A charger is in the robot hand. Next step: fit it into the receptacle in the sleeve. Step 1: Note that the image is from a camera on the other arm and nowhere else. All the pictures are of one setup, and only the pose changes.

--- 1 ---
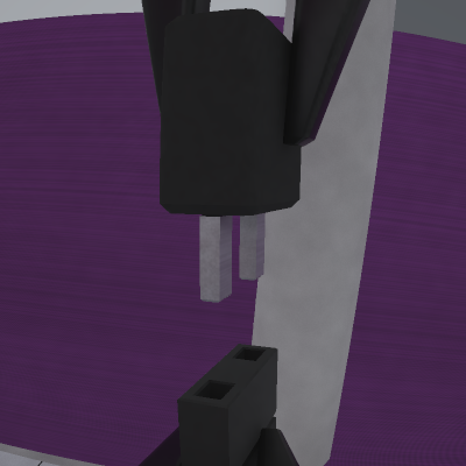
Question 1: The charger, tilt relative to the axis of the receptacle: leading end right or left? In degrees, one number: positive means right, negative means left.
0
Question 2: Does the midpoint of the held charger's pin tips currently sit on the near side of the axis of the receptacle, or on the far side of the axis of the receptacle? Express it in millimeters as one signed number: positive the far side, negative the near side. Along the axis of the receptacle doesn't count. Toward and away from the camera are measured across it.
2.6
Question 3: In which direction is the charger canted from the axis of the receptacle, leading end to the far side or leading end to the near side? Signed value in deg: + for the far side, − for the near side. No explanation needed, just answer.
0
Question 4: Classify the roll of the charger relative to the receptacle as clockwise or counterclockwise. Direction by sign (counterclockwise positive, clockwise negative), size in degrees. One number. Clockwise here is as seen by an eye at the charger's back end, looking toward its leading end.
0
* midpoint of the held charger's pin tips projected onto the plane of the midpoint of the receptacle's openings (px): (235, 365)
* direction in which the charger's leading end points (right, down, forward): [-0.03, 0.97, 0.25]

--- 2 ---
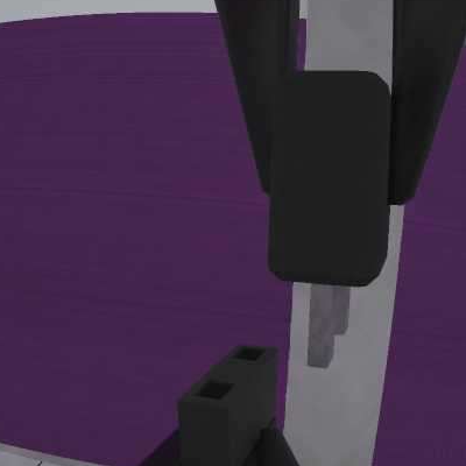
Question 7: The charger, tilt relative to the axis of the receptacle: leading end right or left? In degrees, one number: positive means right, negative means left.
0
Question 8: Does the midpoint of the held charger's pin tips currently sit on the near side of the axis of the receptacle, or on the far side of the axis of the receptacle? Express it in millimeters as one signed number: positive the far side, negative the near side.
-0.4
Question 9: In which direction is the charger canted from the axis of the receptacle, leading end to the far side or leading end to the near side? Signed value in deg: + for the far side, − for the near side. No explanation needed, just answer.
-1
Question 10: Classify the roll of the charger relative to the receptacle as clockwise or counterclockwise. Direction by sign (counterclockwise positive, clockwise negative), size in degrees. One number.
0
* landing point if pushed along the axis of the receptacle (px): (328, 373)
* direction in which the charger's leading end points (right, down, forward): [-0.04, 0.97, 0.24]

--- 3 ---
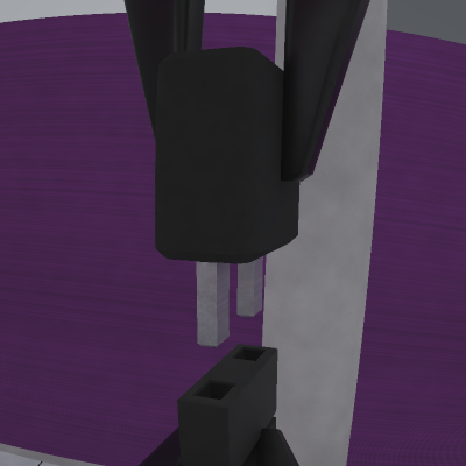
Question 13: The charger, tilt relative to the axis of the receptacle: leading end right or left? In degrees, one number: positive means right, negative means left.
0
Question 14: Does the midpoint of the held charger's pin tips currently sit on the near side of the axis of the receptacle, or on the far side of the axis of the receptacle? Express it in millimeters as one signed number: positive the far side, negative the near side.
0.0
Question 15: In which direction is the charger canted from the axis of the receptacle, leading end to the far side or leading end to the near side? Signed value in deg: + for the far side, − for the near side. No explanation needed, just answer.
0
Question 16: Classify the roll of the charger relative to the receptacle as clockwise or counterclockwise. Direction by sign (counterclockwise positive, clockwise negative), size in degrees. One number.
0
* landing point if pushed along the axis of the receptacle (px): (233, 369)
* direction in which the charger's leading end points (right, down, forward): [-0.03, 0.97, 0.25]

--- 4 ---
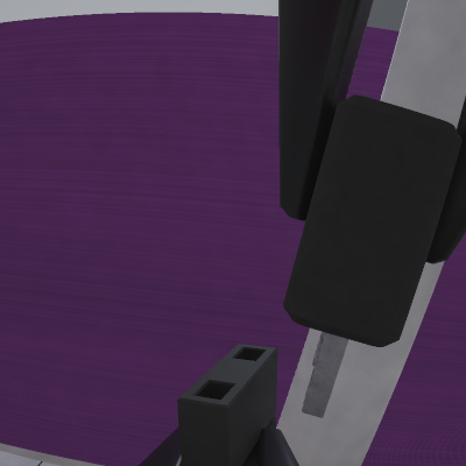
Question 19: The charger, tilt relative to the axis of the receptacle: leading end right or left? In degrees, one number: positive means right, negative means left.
-13
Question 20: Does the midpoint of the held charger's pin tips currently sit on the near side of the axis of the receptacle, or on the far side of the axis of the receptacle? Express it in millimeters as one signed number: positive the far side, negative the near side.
-8.4
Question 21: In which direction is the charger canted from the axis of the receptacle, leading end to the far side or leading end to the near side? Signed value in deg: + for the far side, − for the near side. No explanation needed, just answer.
3
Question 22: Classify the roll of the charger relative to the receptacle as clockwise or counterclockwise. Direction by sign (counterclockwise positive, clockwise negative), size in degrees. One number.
7
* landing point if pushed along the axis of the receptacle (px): (317, 387)
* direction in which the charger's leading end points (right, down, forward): [-0.25, 0.92, 0.29]

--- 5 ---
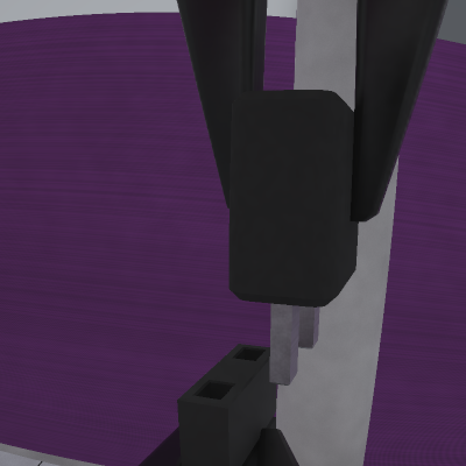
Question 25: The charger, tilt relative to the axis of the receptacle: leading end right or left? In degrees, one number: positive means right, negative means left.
0
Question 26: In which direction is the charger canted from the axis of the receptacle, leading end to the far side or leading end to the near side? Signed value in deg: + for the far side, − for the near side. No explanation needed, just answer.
0
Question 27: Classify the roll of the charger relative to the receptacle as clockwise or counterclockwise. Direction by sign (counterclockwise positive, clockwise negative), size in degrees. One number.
0
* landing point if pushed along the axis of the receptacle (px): (296, 372)
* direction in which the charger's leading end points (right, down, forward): [-0.03, 0.97, 0.25]

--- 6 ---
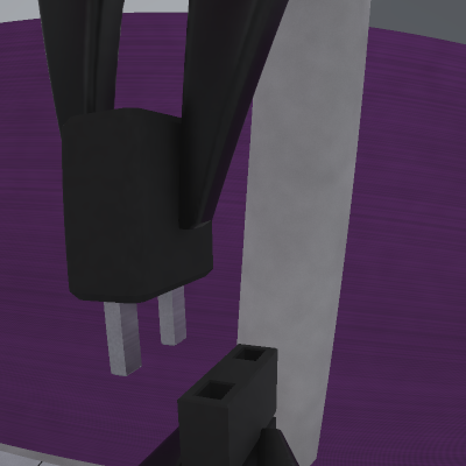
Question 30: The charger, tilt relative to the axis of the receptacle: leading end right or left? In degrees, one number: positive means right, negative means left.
2
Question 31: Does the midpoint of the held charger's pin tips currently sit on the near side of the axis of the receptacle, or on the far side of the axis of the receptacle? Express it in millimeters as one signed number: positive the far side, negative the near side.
9.5
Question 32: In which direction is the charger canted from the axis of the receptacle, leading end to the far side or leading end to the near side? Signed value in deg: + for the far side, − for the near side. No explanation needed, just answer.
-1
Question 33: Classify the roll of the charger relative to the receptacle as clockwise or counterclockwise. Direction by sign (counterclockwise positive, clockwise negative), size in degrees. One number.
-1
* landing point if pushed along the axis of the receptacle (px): (152, 356)
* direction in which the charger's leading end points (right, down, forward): [0.00, 0.97, 0.23]
